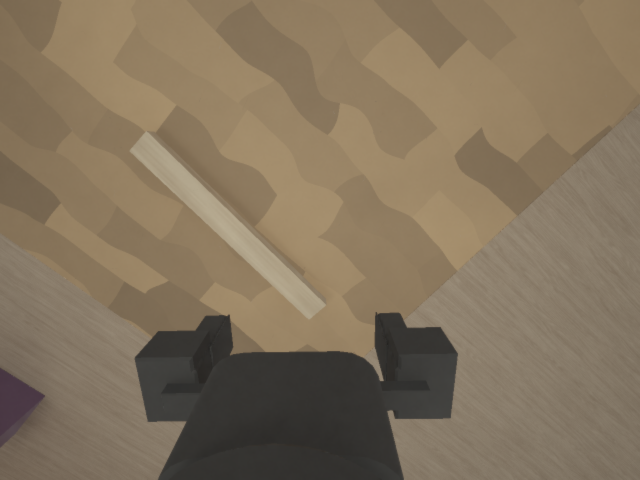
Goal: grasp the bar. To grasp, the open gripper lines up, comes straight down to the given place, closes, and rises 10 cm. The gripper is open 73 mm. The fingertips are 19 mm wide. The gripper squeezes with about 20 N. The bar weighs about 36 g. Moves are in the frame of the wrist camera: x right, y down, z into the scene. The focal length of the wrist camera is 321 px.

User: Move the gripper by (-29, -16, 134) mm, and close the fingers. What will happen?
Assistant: It's held firmly, and lifts cleanly.

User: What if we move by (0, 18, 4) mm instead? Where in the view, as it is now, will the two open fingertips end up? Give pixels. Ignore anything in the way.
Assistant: (234, 362) and (374, 360)

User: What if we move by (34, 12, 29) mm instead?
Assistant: (302, 337) and (424, 335)

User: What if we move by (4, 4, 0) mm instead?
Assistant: (239, 339) and (382, 337)

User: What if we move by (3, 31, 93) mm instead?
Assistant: (267, 337) and (358, 336)

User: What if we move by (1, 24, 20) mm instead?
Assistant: (242, 363) and (370, 361)

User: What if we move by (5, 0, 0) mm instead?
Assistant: (242, 330) and (385, 328)

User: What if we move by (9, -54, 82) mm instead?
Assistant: (273, 230) and (368, 228)

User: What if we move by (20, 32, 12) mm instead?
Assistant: (273, 383) and (407, 382)
